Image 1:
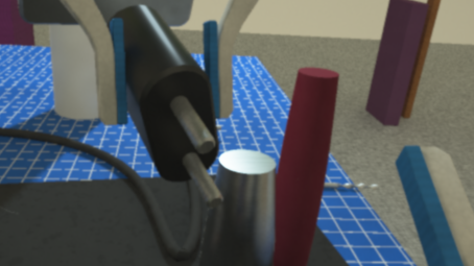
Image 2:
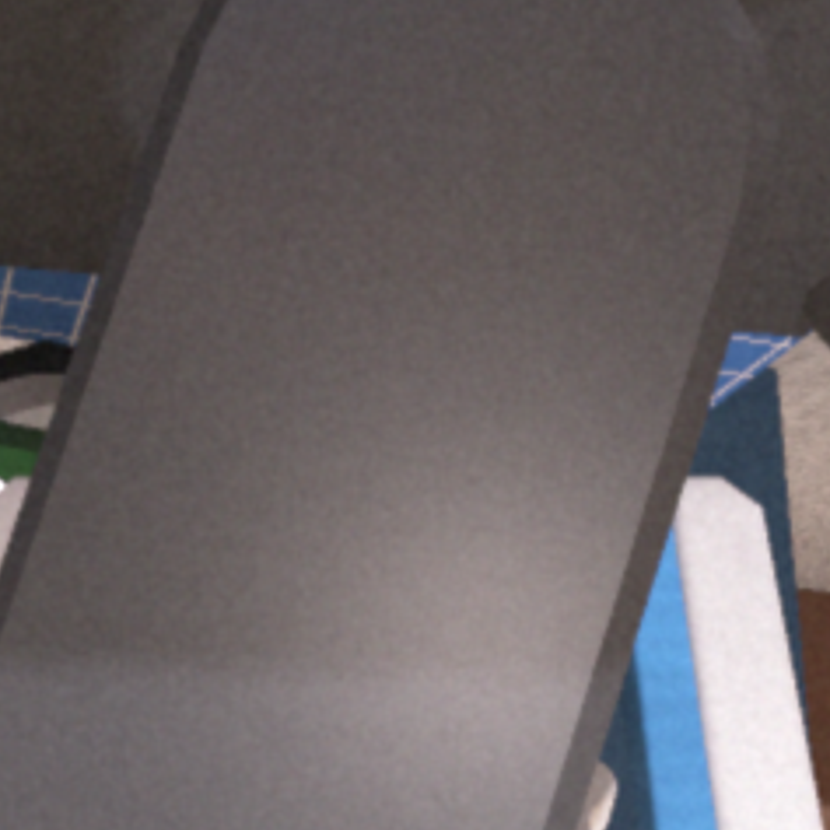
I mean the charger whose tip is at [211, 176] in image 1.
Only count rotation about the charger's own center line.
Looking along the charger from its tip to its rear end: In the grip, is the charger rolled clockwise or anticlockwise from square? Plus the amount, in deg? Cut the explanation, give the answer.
Anticlockwise, 18°
